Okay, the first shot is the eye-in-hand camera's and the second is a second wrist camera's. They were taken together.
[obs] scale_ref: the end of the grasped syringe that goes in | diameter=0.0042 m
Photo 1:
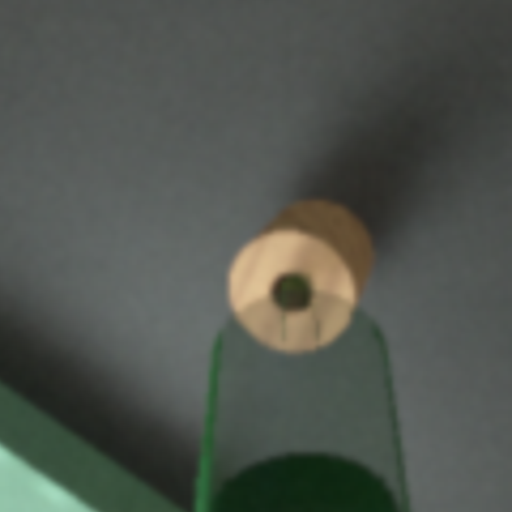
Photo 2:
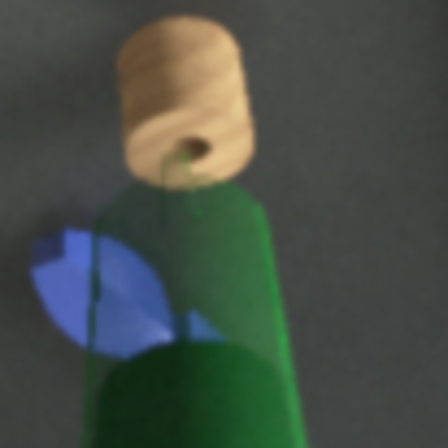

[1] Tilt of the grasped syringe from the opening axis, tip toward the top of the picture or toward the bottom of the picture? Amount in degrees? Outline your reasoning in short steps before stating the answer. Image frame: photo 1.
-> Tip at (298, 282)
30 mm back along its center line: (302, 450)
If it were straight, that would be at (227, 388)
The difference has a component of 65.9 px toward the bottom of the picture
At about 9.54 px/mm, that's 65.9 / 9.54 = 6.9 mm
Its tail end leans asin(6.9 / 30) = 13° that way, so its tip points toward the top of the picture
Answer: 13° up
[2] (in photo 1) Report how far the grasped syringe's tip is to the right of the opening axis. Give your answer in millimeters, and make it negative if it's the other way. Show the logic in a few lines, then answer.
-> Tip at (298, 282), opening at (291, 292)
Gap along the axis ≈ 0.7 mm
Pushed straight in, it lands at (299, 280)
Its miss has a component of 9.1 px to the right
Scale that way ≈ 8.04 px/mm
Offset = 9.1 / 8.04 = 1.1 mm
Answer: 1.1
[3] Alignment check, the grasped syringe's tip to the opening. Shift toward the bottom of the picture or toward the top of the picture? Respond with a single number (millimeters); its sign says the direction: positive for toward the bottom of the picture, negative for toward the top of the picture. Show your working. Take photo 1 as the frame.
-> Tip at (298, 282), opening at (291, 292)
Gap along the axis ≈ 0.7 mm
Pushed straight in, it lands at (299, 280)
Its miss has a component of 12.7 px toward the top of the picture
Scale that way ≈ 7.74 px/mm
Offset = 12.7 / 7.74 = 1.6 mm
Answer: 1.6
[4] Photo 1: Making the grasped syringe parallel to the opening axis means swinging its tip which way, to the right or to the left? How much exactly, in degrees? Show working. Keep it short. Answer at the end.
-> Tip at (298, 282)
30 mm back along its center line: (302, 450)
If it were straight, that would be at (227, 388)
The difference has a component of 68.2 px to the right
At about 10.29 px/mm, that's 68.2 / 10.29 = 6.6 mm
Its tail end leans asin(6.6 / 30) = 13° that way, so its tip points to the left
Answer: 13° right
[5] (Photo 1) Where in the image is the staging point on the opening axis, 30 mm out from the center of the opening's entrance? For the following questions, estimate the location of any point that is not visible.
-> (218, 400)
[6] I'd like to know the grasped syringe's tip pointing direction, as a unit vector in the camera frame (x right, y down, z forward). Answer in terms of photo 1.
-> [-0.10, -0.50, 0.86]
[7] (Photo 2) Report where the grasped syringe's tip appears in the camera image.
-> (175, 159)
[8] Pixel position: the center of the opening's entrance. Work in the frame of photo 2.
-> (190, 149)
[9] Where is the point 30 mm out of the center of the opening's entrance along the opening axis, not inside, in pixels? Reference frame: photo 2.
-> (221, 377)
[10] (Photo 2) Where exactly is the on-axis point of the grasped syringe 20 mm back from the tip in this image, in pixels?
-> (182, 266)
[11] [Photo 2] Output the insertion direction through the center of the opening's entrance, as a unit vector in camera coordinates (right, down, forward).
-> [-0.15, -0.75, 0.65]
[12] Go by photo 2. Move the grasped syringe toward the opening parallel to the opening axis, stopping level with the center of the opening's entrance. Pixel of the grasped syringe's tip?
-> (174, 155)
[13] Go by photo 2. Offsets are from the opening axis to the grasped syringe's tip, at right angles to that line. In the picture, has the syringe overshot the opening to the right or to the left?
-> It has overshot to the left.
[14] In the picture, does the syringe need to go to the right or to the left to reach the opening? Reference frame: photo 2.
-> It needs to go to the right.
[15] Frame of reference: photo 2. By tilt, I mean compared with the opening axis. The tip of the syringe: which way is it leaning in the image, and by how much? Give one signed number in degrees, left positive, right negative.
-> -2°
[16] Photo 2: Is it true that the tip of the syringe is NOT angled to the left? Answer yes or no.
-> yes
